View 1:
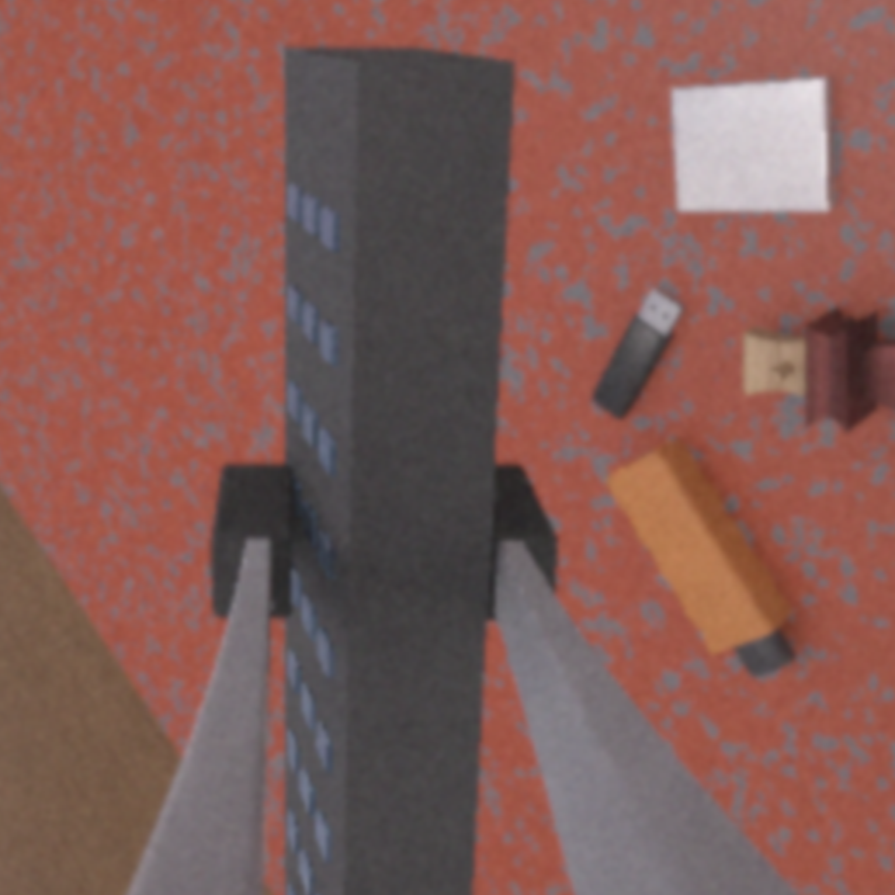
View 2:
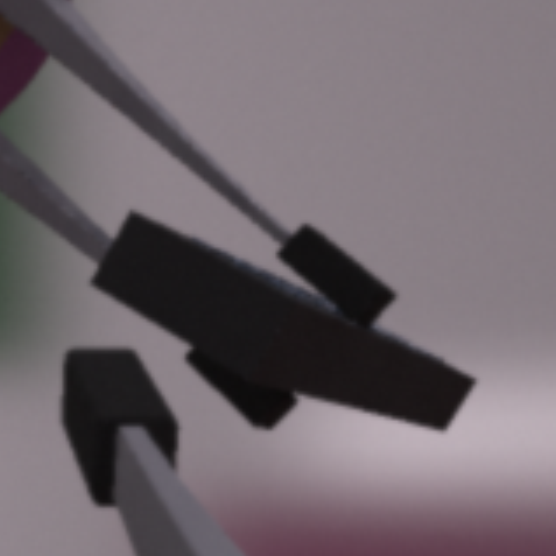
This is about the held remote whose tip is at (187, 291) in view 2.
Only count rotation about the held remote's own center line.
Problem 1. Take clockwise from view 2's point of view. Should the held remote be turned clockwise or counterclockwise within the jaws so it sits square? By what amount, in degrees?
Clockwise, 12°
